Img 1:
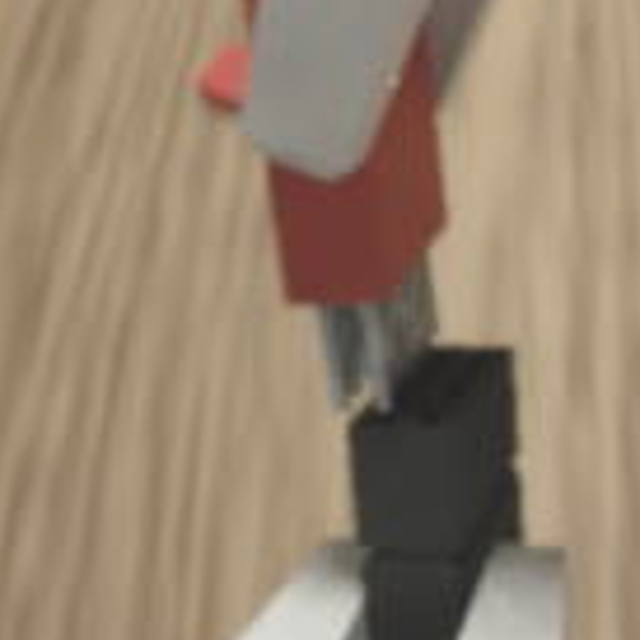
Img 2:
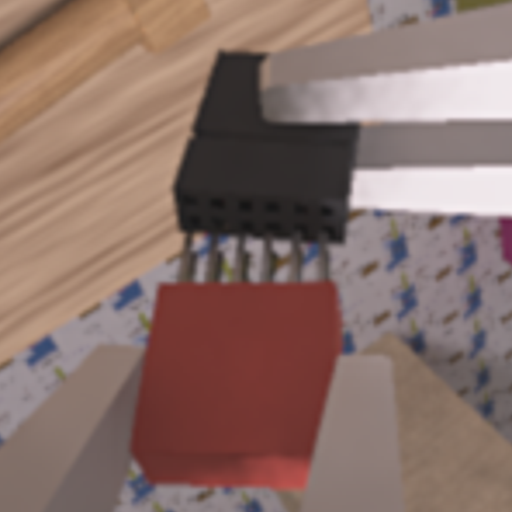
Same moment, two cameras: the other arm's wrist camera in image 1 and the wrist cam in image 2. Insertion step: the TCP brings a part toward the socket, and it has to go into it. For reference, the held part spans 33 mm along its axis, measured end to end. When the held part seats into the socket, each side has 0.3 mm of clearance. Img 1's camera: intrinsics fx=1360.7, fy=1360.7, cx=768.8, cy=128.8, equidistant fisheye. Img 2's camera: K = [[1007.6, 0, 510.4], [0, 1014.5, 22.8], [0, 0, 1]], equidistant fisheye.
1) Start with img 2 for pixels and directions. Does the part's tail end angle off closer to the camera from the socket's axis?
No
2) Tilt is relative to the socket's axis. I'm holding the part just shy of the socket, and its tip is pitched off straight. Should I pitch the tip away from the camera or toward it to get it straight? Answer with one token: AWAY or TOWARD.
AWAY
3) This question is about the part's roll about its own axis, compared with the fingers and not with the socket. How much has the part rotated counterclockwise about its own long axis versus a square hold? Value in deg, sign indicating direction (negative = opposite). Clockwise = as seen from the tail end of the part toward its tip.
0
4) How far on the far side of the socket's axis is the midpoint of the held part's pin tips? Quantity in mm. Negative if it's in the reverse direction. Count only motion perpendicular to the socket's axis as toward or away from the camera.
4.0
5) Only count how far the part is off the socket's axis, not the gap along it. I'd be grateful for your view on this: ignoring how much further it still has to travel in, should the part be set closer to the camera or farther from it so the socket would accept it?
closer
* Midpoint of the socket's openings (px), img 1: (437, 382)
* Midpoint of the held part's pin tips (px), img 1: (391, 370)
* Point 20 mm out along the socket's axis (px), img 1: (426, 137)
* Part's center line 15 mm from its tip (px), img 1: (364, 191)
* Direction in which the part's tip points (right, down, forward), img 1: [0.07, 0.98, 0.18]
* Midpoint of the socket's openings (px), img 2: (258, 217)
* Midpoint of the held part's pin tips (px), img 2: (257, 244)
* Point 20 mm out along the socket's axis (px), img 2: (232, 340)
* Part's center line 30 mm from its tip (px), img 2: (236, 451)
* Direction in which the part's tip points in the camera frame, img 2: [-0.08, -0.61, 0.79]
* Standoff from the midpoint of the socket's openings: 0.8 mm
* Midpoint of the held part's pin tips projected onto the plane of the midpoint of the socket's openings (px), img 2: (258, 239)
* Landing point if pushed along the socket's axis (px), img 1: (391, 379)
